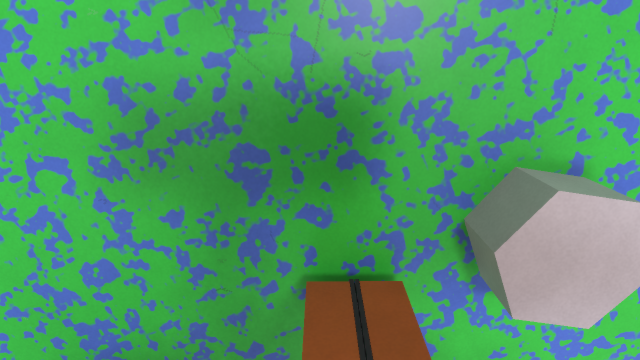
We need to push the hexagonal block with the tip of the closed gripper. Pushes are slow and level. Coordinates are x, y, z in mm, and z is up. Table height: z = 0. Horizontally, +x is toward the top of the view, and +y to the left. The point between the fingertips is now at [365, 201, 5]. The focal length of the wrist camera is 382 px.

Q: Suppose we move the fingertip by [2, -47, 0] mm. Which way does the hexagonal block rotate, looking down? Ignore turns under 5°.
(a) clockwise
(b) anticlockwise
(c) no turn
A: b
